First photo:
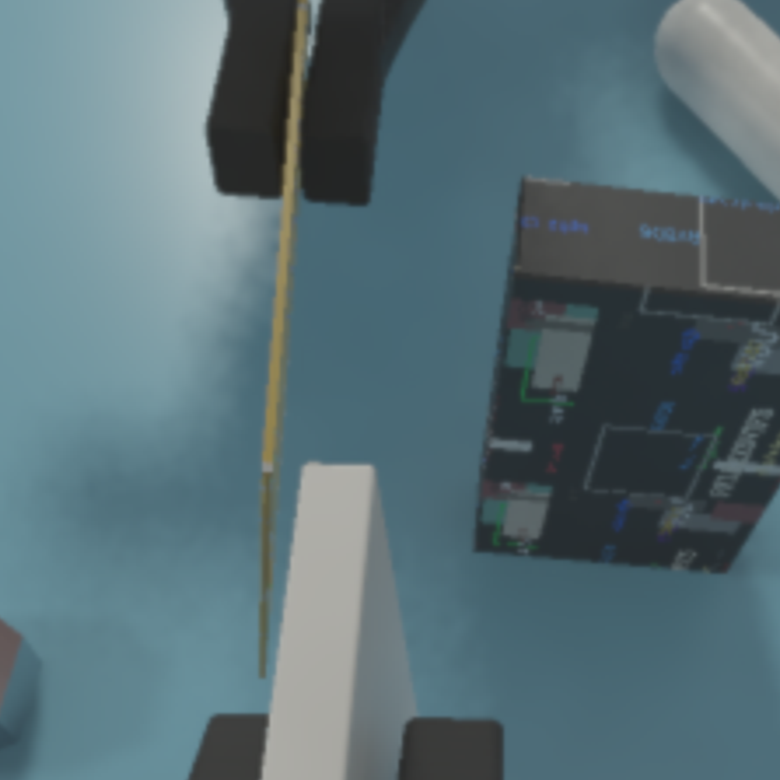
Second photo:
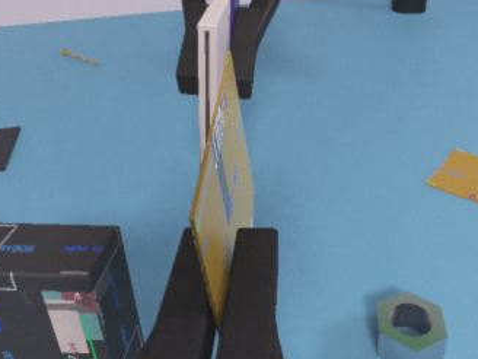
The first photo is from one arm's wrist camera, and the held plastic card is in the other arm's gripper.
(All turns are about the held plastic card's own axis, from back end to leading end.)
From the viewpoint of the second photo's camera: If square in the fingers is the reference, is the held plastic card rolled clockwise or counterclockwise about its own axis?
Counterclockwise
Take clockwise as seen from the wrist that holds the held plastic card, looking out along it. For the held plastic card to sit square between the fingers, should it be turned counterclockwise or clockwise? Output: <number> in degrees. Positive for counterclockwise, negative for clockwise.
-6
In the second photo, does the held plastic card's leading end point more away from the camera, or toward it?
Away
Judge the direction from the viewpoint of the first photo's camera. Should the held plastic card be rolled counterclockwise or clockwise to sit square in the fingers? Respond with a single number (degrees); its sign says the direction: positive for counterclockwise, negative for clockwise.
6
